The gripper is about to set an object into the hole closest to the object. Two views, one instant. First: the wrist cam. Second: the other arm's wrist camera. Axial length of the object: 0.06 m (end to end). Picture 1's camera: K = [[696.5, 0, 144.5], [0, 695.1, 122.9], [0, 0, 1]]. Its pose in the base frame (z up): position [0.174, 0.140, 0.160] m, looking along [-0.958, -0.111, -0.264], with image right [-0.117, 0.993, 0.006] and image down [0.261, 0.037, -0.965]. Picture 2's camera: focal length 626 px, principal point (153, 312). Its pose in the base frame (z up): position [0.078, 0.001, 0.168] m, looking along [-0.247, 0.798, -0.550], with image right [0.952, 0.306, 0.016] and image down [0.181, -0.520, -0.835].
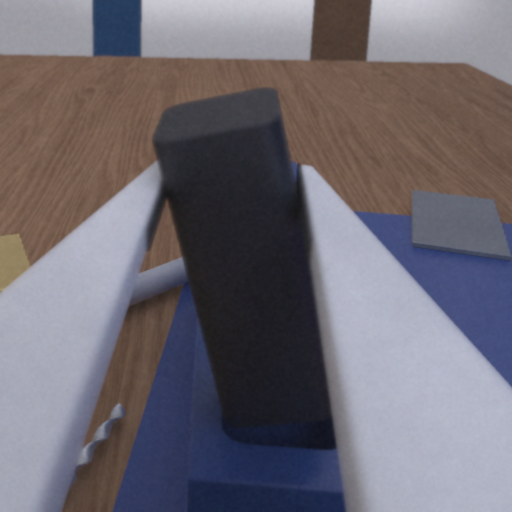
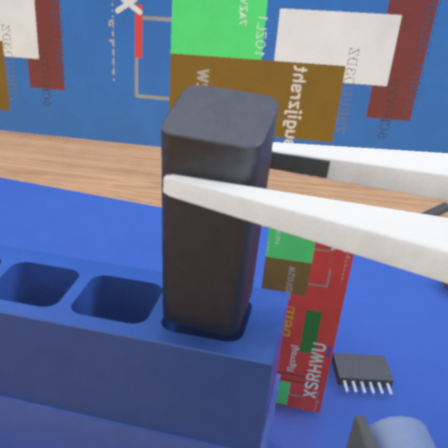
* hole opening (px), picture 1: (280, 406)
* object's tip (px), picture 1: (278, 386)
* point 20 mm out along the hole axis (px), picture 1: (285, 320)
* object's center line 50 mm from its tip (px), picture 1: (228, 164)
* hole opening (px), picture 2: (207, 314)
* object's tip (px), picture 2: (208, 301)
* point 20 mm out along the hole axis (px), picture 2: (212, 254)
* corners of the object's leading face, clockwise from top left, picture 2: (183, 267), (255, 284), (235, 339), (158, 319)
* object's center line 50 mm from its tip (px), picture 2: (218, 154)
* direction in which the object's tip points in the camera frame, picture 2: [0.02, 0.67, 0.74]
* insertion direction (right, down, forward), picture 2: [-0.02, 0.84, 0.55]
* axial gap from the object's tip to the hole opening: 4.7 mm
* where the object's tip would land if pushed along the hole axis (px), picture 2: (207, 314)
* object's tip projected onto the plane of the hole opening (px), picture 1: (277, 405)

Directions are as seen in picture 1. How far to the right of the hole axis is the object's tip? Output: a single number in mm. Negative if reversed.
-0.5

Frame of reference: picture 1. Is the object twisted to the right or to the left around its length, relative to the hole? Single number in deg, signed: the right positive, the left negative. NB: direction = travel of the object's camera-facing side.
-3

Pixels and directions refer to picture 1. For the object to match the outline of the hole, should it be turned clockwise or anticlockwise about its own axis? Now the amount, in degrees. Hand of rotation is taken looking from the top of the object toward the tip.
anticlockwise, 3 degrees

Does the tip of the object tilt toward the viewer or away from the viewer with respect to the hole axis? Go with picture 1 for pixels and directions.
away

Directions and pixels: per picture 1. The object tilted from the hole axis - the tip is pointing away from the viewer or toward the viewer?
away

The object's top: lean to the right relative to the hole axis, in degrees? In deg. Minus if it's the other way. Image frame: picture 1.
-14

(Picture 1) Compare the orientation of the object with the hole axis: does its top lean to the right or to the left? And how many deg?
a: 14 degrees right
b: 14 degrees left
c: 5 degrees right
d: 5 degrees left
b

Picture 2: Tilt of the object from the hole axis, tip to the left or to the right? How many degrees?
0 degrees

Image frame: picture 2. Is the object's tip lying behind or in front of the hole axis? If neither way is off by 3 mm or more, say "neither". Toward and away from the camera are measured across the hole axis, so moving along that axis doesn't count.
neither

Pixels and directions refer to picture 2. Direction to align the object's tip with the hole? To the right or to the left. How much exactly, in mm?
right, 0.1 mm

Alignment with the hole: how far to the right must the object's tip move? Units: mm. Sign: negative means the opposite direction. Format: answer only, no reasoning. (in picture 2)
0.1
